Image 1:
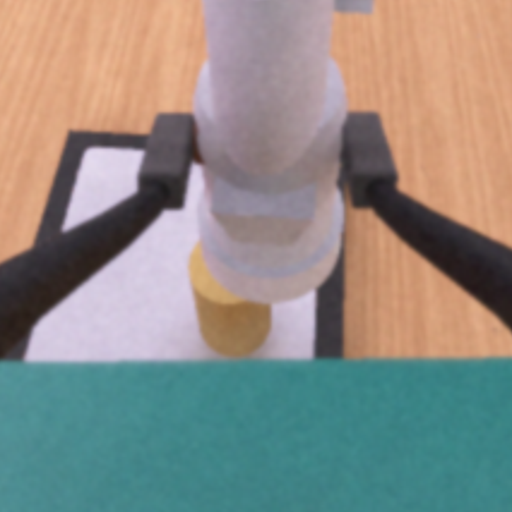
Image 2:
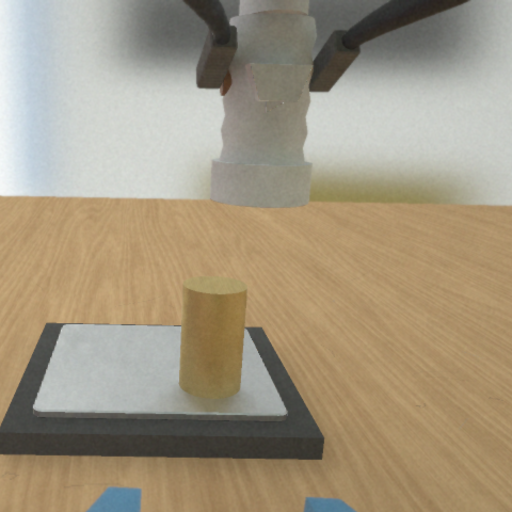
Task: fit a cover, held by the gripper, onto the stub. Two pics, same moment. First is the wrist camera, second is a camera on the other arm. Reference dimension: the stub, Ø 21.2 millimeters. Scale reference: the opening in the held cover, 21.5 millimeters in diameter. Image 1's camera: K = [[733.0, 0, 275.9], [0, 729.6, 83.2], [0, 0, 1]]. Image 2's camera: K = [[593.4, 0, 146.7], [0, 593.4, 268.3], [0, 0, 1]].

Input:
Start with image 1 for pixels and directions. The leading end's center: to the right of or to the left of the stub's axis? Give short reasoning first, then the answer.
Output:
Leading end at (270, 238), stub at (230, 263)
Gap along the axis ≈ 29.3 mm
Pushed straight on, it lands at (270, 295)
Its miss has a component of 38.6 px to the right
Scale that way ≈ 4.03 px/mm
Offset = 38.6 / 4.03 = 9.6 mm
=> right

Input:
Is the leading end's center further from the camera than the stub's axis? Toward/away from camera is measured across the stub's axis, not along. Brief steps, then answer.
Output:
Image 1: leading end at (270, 238), stub at (230, 263)
Image 2: leading end at (258, 200), stub at (215, 284)
Let g be the gap along the axis, d the offset away from image 1's camera, and s the offset to the right in image 1
s ≈ 9.6 mm
In image 1 it looks 4.4 mm out along the axis: 0.45 g + 0.89 d - 0.05 s = 4.4
In image 2 it looks 26.4 mm out along the axis: 0.96 g + 0.27 d + 0.08 s = 26.4
Solving: g = 29.3 mm, d = -9.3 mm
=> no
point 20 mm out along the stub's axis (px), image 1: (226, 224)
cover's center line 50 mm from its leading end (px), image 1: (270, 89)
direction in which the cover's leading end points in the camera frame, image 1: [-0.01, 0.65, 0.76]
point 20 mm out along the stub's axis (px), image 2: (218, 225)
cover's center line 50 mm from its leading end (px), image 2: (271, 25)
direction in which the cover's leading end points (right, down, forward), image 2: [-0.03, 0.97, 0.25]
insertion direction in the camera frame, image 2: [-0.03, 0.97, 0.25]
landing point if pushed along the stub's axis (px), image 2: (251, 292)

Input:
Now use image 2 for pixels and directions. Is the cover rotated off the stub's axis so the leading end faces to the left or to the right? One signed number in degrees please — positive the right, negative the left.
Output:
0

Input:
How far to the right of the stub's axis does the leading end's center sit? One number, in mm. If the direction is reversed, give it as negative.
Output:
11.9
